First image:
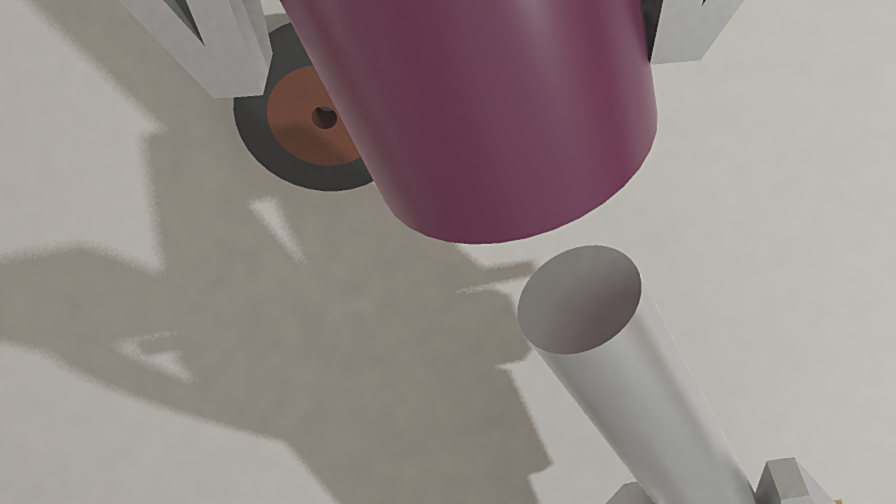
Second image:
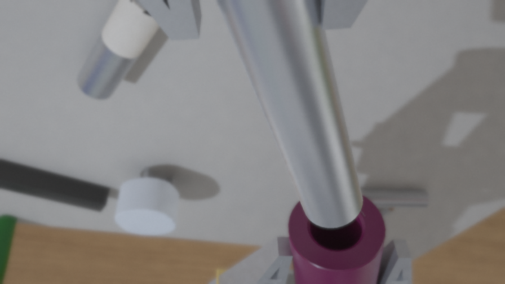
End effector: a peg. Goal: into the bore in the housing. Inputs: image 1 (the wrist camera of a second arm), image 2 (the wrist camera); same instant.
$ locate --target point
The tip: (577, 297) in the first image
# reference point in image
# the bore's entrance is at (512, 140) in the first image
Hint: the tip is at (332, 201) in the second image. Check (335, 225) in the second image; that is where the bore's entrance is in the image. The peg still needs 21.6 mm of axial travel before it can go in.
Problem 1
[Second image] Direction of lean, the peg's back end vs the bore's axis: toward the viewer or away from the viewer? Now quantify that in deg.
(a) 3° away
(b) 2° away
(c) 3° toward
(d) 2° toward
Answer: d

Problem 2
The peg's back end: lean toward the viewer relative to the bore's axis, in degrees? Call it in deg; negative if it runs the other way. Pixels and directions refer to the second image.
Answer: 2

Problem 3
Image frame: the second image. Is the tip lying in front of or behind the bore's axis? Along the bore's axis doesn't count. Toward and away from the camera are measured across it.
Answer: in front

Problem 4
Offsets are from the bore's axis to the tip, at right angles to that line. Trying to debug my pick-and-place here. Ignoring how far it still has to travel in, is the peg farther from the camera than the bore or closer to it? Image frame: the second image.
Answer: Closer

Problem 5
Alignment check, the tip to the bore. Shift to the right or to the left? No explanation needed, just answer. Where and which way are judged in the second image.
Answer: right

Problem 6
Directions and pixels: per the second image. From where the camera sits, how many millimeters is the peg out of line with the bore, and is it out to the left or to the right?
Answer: 1 mm, to the left

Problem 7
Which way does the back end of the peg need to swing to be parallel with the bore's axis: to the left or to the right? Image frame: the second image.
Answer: right

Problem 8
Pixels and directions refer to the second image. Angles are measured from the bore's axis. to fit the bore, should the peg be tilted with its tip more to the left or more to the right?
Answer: left

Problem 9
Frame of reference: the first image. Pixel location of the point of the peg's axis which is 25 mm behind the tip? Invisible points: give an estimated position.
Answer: (639, 394)

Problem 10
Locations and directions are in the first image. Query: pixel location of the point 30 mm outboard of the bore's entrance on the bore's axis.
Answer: (566, 309)

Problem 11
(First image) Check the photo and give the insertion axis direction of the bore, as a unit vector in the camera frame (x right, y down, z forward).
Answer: [-0.30, -0.65, -0.70]

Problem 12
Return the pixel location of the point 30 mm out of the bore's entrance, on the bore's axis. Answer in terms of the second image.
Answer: (337, 165)

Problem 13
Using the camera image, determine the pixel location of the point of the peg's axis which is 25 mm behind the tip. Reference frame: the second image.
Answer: (313, 141)

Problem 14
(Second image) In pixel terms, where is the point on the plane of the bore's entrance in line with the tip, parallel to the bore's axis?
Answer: (331, 241)

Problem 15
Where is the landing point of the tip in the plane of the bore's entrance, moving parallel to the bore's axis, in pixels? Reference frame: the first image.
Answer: (537, 167)
